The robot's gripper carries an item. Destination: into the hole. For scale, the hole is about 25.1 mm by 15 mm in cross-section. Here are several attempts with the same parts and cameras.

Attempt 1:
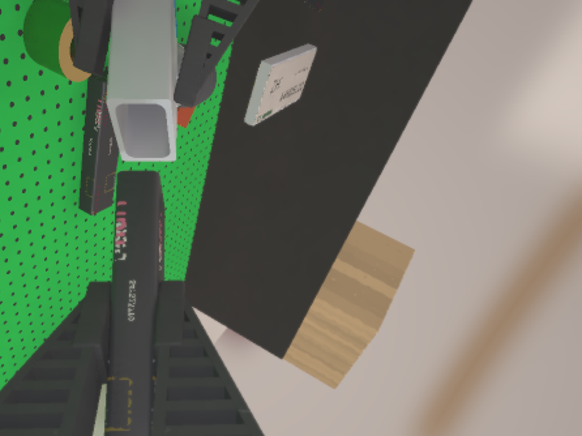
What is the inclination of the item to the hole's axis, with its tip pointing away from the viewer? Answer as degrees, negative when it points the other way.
0
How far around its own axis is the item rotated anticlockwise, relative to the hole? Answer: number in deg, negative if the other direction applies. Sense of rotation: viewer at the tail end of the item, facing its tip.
0
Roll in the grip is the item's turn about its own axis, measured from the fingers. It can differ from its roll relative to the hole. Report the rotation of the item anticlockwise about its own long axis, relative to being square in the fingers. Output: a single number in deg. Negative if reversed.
0
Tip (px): (142, 191)
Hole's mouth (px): (144, 132)
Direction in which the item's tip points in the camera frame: [-0.02, -0.95, 0.30]

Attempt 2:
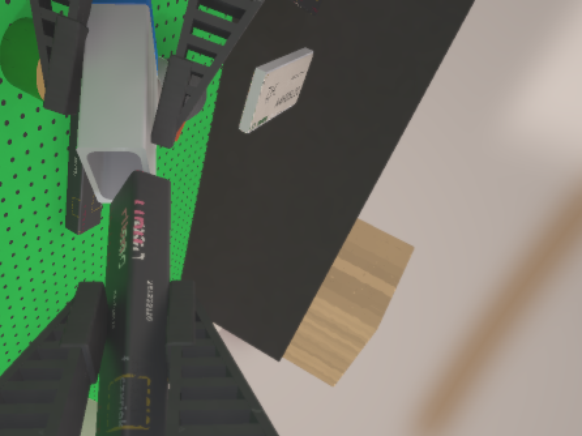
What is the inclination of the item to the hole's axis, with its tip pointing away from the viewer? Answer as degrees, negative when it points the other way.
2
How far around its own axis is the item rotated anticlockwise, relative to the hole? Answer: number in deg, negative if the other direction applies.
-29
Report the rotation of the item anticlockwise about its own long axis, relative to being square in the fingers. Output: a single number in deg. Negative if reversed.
-29
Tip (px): (139, 193)
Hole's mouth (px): (119, 177)
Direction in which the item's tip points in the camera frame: [-0.02, -0.94, 0.33]

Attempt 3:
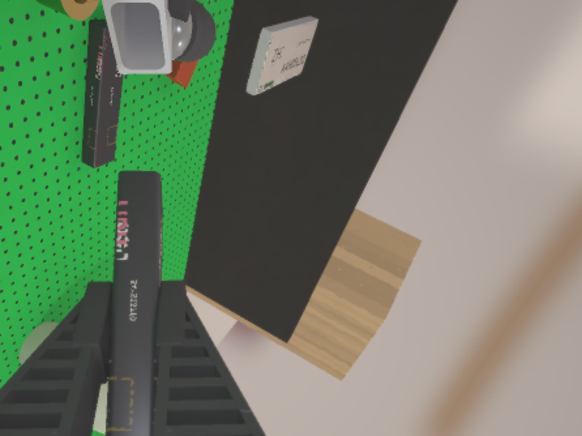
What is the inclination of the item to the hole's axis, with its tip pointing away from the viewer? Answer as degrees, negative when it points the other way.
0
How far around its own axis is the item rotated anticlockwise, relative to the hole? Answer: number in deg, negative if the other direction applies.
-4
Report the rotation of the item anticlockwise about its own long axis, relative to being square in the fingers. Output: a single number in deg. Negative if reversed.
-3
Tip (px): (142, 191)
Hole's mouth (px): (139, 38)
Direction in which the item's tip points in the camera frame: [-0.02, -0.95, 0.30]

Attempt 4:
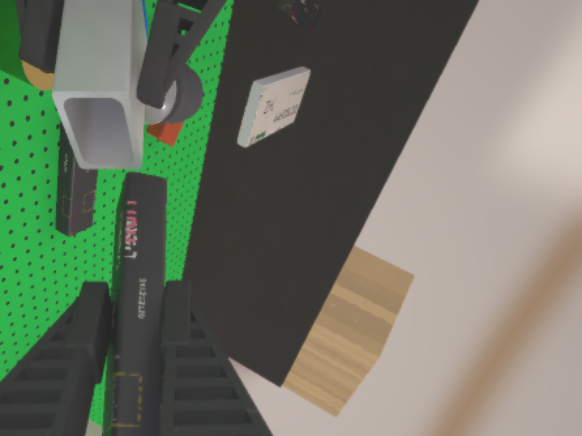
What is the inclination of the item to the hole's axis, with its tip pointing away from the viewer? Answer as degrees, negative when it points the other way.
0
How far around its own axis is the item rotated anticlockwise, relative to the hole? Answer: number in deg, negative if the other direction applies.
-18
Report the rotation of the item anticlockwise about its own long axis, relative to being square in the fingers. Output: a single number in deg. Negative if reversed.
-18
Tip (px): (140, 195)
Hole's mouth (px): (101, 134)
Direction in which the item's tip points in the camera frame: [-0.02, -0.93, 0.36]

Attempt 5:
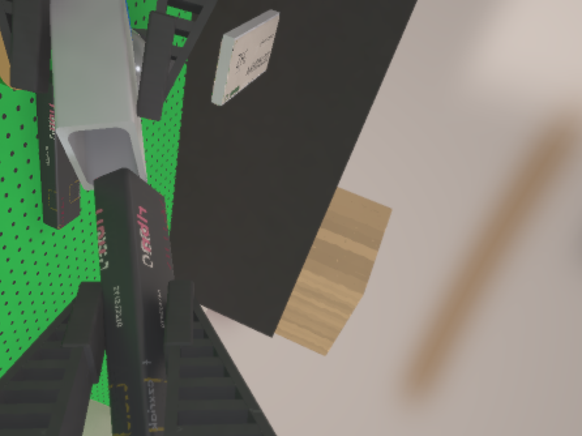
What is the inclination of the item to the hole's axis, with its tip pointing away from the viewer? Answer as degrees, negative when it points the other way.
0
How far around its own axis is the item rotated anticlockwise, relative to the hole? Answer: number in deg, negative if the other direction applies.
26
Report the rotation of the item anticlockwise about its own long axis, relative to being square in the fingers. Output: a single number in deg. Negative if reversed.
26
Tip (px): (130, 189)
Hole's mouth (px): (106, 159)
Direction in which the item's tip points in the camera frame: [-0.13, -0.96, 0.25]

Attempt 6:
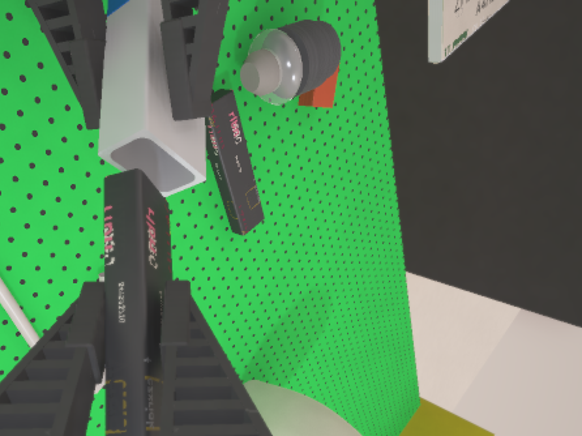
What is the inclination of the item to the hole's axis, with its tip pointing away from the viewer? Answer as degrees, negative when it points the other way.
0
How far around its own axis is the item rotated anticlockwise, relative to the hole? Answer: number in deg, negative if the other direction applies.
-17
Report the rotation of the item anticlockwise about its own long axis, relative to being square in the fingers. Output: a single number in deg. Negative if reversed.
18
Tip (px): (138, 191)
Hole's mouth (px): (154, 167)
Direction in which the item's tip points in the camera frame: [-0.08, -0.95, 0.29]

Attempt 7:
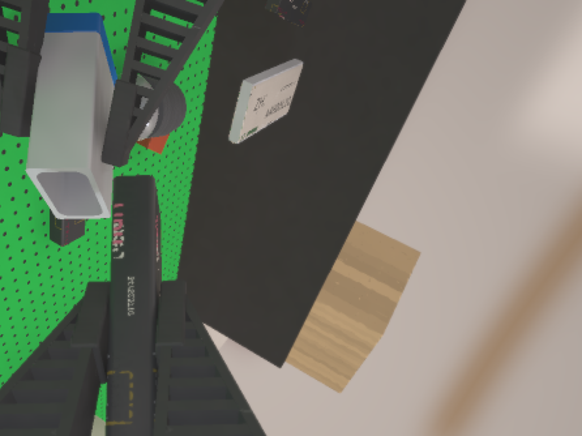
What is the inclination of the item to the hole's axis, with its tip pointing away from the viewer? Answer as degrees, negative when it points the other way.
6
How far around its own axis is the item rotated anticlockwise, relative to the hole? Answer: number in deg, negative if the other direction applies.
-1
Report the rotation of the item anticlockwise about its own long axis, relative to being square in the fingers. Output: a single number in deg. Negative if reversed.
0
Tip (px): (138, 198)
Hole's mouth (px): (71, 195)
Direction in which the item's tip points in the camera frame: [-0.06, -0.92, 0.40]

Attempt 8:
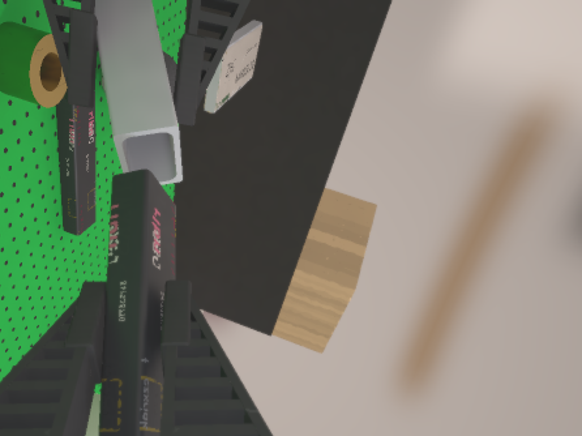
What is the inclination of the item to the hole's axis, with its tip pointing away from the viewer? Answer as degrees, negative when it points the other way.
2
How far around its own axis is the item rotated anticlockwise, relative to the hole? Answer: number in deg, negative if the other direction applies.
18
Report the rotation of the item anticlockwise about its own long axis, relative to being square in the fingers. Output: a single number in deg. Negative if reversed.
18
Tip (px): (145, 191)
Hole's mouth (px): (151, 160)
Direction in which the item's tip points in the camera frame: [-0.02, -0.95, 0.30]
